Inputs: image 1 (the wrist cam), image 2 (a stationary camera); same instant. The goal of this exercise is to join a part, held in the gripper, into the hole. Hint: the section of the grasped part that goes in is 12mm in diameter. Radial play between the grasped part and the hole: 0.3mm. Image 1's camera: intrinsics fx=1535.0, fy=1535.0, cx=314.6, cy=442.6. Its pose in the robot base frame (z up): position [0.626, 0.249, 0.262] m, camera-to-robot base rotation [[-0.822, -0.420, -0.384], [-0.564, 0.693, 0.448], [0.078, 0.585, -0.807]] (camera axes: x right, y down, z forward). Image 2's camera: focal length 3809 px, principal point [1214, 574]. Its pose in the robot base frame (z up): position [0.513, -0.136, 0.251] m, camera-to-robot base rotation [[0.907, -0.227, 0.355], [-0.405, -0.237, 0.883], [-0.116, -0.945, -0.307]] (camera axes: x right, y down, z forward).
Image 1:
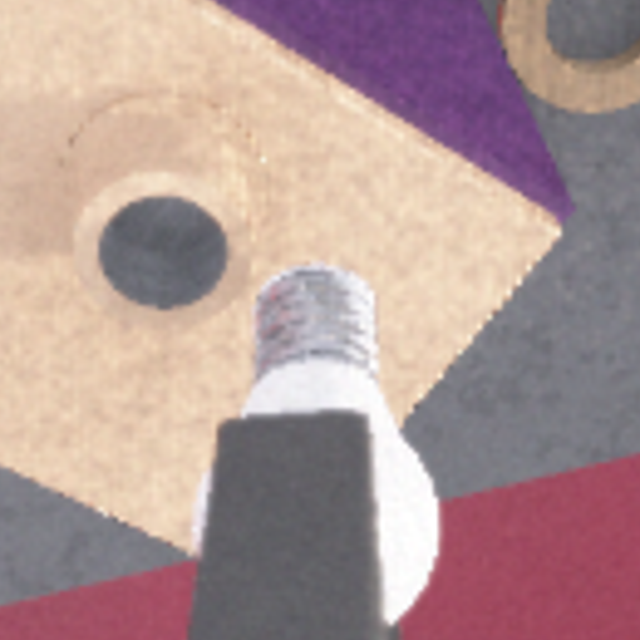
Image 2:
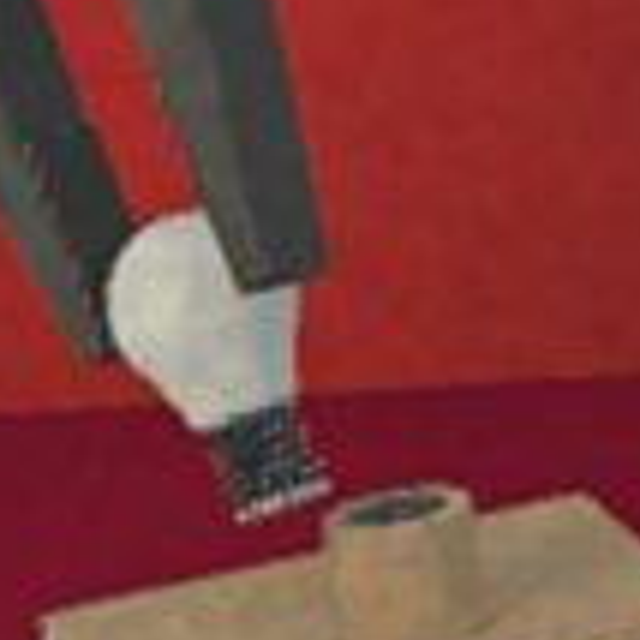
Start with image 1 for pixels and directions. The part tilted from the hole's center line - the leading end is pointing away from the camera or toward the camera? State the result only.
Toward

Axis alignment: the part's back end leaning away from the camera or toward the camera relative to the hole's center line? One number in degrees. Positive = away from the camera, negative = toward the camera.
+20

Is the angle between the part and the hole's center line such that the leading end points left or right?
Right

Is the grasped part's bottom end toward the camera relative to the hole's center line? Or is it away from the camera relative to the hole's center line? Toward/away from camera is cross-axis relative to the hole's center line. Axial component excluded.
Away

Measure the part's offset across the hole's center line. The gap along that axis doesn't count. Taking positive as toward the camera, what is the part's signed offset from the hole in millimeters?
-3.5 mm
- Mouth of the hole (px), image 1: [163, 253]
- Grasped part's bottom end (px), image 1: [315, 300]
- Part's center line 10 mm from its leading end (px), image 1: [315, 384]
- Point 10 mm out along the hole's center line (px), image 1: [163, 306]
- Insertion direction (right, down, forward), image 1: [-0.08, -0.59, 0.81]
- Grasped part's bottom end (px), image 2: [284, 505]
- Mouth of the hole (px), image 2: [395, 510]
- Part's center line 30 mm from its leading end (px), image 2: [189, 267]
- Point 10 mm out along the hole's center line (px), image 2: [380, 431]
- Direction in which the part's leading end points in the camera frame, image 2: [0.36, 0.93, 0.05]
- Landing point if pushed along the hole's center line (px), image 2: [292, 547]
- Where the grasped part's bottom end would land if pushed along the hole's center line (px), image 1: [311, 274]
